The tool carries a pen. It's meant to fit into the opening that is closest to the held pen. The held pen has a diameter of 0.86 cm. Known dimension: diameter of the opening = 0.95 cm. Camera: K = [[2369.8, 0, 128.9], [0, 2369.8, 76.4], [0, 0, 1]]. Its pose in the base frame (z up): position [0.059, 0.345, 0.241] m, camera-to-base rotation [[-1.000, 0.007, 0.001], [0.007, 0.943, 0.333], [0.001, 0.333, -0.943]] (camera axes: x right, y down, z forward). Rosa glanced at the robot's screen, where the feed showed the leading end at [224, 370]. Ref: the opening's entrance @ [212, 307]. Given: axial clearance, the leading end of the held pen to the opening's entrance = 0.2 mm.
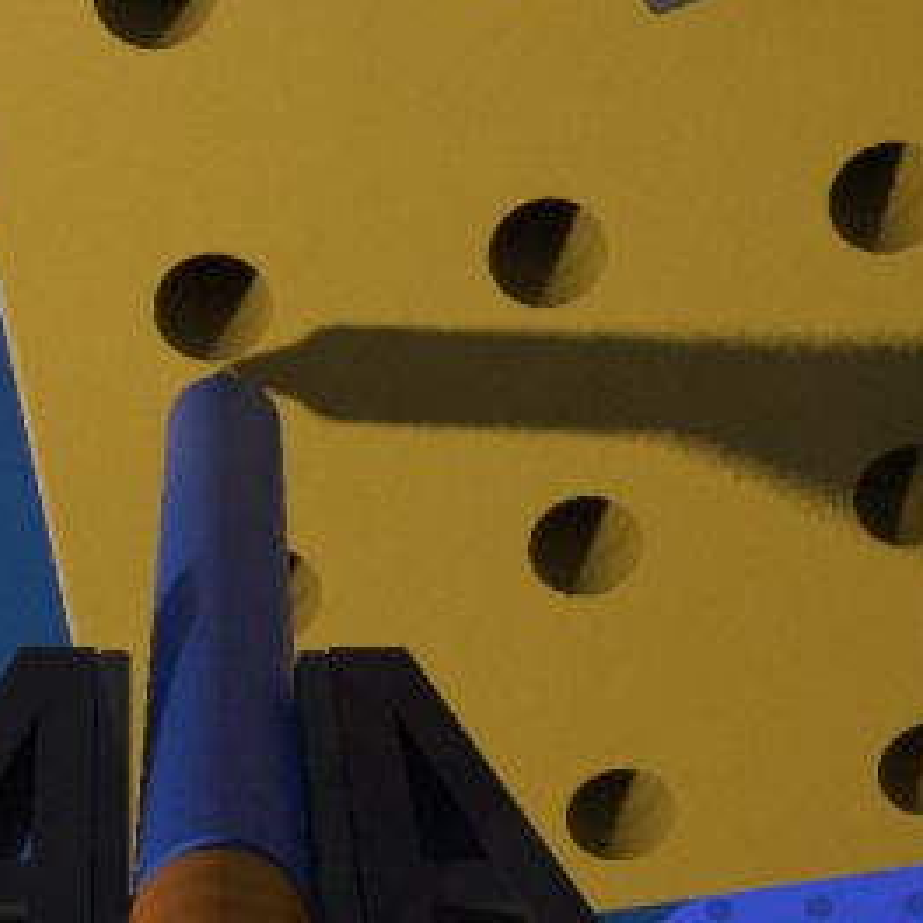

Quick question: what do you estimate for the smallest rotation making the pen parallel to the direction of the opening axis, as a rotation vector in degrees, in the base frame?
[-7, -2, 0]
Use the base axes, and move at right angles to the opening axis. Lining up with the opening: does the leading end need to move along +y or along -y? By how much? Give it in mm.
-y, 5 mm
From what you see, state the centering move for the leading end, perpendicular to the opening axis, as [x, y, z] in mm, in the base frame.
[1.0, -5.4, 0.0]
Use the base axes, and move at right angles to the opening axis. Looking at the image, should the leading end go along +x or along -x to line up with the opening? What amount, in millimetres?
+x, 1 mm
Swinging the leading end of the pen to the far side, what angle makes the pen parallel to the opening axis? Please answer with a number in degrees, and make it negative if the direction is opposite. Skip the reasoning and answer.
-7
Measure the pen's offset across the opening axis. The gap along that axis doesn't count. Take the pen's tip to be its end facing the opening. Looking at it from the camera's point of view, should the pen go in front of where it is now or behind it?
front
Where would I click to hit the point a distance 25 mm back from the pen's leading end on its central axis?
[223, 490]
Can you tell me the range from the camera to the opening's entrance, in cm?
19.0 cm
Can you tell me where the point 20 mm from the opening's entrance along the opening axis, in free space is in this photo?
[222, 426]
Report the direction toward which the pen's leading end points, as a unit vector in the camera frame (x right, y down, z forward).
[0.04, -0.22, 0.98]
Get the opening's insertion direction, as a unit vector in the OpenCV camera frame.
[0.00, -0.33, 0.94]
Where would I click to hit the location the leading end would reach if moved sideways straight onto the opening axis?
[212, 308]
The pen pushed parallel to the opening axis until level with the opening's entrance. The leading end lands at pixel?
[224, 369]
